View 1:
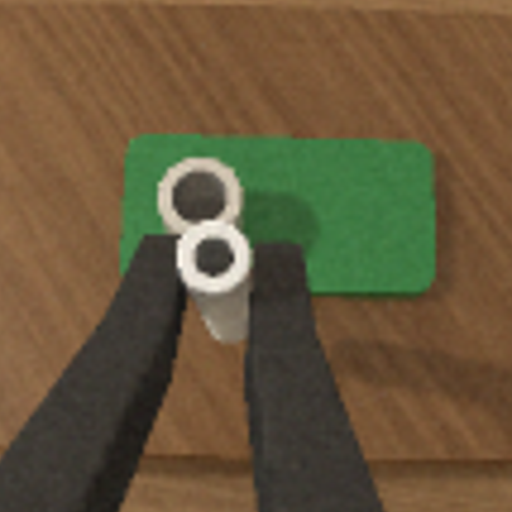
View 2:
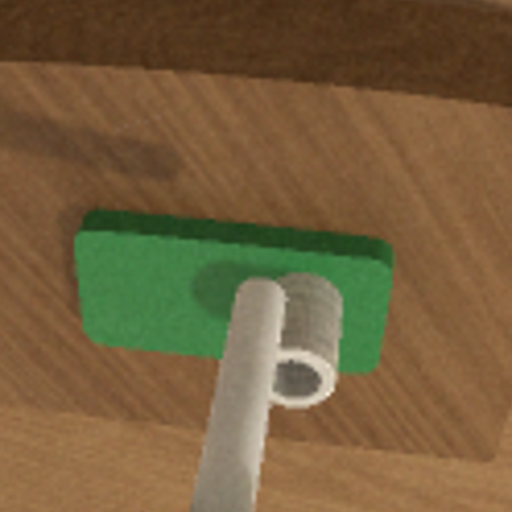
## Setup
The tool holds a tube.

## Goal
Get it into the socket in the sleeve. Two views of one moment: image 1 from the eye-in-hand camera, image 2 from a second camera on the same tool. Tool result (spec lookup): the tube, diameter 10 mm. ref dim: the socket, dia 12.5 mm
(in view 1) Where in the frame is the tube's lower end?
[230, 319]
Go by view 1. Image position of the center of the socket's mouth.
[199, 196]
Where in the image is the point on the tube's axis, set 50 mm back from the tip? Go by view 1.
[222, 291]
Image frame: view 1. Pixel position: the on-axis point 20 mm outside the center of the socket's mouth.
[195, 171]
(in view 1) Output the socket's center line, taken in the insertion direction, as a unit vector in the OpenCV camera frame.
[-0.01, 0.26, 0.97]
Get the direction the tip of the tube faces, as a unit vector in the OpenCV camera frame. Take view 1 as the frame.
[-0.01, 0.20, 0.98]
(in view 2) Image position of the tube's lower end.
[261, 297]
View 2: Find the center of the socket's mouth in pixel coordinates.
[293, 379]
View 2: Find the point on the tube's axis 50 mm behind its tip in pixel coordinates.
[225, 487]
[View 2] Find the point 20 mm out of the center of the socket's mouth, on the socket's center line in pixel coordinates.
[284, 449]
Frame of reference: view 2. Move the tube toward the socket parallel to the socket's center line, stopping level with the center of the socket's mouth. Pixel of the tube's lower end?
[264, 281]
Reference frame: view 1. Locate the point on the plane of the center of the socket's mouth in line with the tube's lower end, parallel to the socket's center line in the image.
[230, 323]
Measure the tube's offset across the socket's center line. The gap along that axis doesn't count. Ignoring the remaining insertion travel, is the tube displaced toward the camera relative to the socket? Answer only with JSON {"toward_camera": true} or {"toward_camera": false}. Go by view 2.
{"toward_camera": true}
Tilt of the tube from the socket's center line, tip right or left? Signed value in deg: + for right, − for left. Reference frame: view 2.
0
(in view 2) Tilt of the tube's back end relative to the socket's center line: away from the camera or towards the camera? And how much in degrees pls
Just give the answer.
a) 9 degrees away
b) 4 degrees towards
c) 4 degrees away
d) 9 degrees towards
b
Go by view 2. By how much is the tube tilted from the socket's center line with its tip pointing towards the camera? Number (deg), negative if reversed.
-4
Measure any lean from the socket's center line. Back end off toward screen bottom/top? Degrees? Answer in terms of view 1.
Toward screen bottom, 4°
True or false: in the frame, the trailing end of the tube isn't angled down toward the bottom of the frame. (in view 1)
False
